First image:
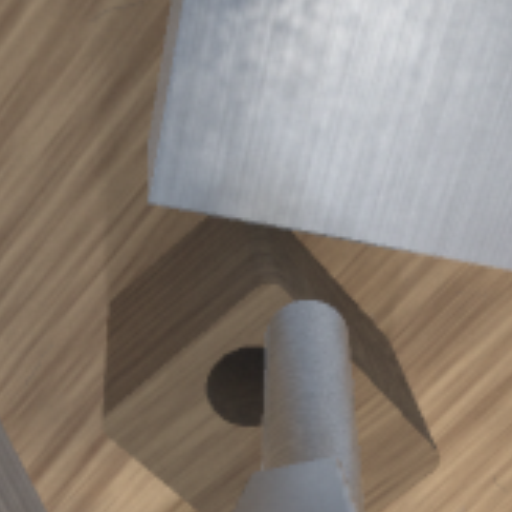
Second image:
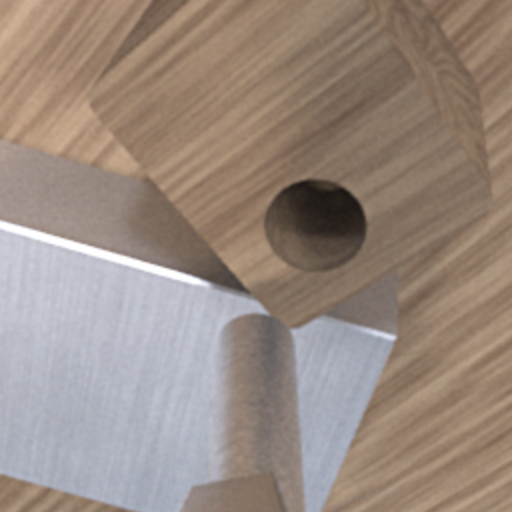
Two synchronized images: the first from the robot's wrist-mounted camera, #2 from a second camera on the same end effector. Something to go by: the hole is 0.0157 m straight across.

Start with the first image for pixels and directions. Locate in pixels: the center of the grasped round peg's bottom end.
[307, 336]
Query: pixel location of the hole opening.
[252, 387]
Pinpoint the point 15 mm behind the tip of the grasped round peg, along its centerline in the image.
[308, 391]
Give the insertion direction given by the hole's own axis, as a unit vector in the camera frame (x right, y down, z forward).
[-0.12, -0.55, 0.83]
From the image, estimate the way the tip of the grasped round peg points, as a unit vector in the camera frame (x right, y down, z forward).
[0.00, -0.59, 0.81]
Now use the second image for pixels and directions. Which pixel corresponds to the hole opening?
[315, 227]
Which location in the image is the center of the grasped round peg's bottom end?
[255, 348]
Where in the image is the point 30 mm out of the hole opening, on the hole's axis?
[297, 334]
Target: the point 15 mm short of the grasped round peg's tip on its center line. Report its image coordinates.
[255, 403]
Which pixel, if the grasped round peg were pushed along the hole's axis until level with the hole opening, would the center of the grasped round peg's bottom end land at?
[264, 308]
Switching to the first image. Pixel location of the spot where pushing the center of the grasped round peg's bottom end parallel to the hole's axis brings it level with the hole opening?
[296, 302]
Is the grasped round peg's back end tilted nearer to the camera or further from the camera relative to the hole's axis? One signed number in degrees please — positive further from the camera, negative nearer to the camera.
1
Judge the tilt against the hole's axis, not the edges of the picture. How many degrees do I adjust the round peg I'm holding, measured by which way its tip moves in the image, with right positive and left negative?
-7°
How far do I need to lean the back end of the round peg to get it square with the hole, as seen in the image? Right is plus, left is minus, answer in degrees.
7°
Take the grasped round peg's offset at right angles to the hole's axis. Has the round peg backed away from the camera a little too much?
No
